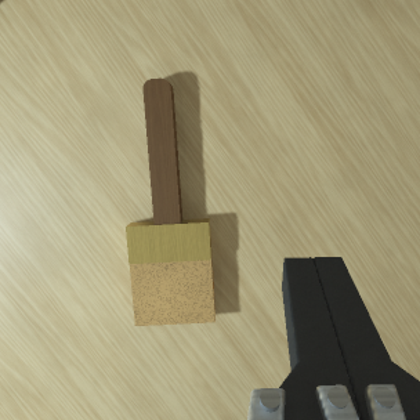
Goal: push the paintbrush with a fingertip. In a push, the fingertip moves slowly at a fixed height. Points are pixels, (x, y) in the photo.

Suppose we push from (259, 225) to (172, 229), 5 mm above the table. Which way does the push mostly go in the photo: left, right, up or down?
left

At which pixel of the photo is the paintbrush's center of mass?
(169, 231)

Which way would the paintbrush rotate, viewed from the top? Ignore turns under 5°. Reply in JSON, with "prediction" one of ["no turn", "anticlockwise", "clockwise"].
{"prediction": "no turn"}
